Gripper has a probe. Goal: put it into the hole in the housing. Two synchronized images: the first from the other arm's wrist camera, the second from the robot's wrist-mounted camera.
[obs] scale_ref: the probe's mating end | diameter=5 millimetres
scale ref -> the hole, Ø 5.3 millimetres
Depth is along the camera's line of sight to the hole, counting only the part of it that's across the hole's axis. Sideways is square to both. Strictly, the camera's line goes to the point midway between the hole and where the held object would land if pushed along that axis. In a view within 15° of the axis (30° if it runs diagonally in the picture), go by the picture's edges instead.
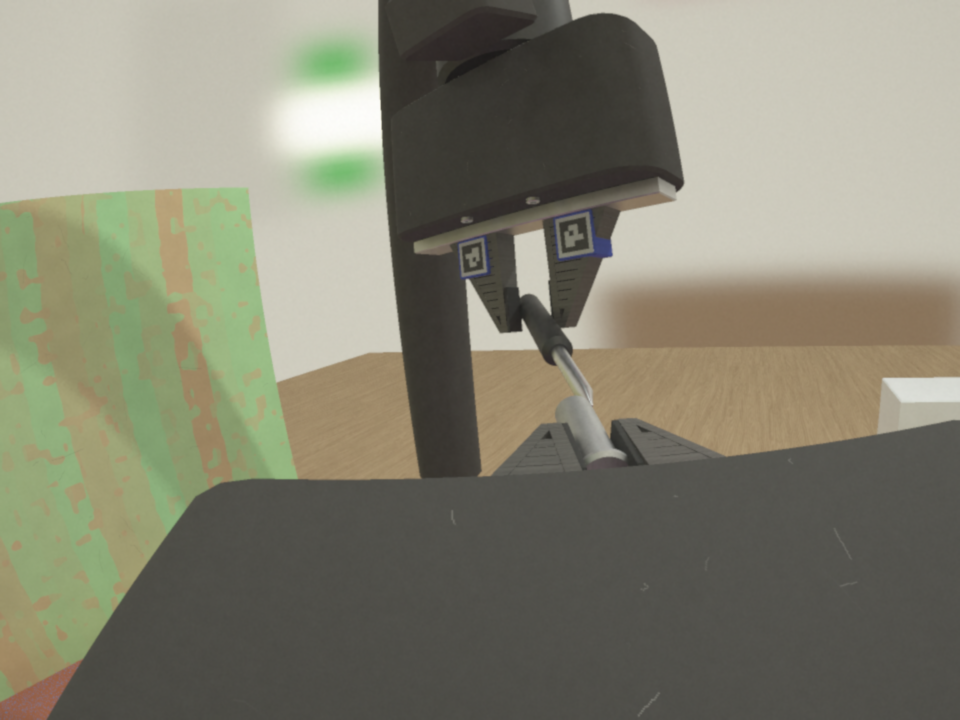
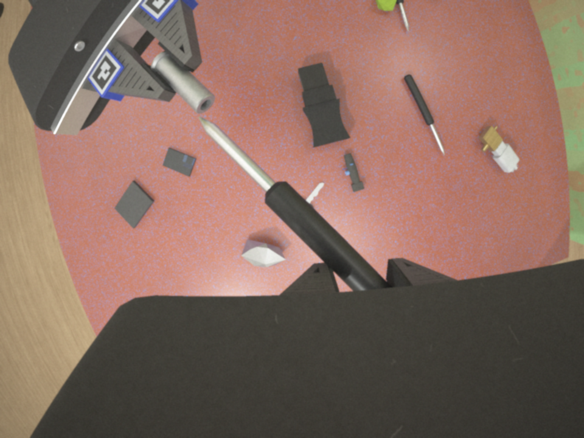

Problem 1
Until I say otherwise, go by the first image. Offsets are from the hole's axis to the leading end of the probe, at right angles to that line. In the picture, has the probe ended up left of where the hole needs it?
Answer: No

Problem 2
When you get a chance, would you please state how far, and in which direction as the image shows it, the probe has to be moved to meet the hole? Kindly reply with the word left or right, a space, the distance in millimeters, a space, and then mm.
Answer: left 4.8 mm

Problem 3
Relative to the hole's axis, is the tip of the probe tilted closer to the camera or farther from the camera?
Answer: farther

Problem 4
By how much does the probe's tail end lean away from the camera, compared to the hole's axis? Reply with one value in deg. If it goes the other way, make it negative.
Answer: -2.0

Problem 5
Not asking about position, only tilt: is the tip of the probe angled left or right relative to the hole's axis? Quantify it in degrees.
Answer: right, 1.1°

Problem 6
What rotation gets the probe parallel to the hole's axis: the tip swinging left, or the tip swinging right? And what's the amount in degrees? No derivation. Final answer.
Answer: left, 1.1°
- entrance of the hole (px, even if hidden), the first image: [573, 412]
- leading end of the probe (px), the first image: [591, 406]
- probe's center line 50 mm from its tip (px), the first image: [552, 343]
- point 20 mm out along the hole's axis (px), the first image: [559, 382]
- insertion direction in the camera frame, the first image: [0.03, 0.33, -0.94]
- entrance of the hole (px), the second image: [205, 104]
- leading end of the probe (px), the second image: [199, 117]
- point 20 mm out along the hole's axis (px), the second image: [239, 138]
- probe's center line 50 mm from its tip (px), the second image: [292, 208]
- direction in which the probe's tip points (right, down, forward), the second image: [-0.71, -0.70, 0.07]
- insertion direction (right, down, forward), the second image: [-0.69, -0.72, 0.04]
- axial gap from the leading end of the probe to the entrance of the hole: 1.6 mm
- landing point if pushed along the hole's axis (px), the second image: [196, 114]
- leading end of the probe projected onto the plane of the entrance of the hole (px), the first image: [593, 408]

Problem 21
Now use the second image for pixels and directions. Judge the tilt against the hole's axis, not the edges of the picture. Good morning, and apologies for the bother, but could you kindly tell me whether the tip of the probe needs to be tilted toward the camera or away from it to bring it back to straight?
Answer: Toward

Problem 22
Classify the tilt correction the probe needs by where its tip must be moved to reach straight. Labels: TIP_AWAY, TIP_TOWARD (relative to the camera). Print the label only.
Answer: TIP_TOWARD
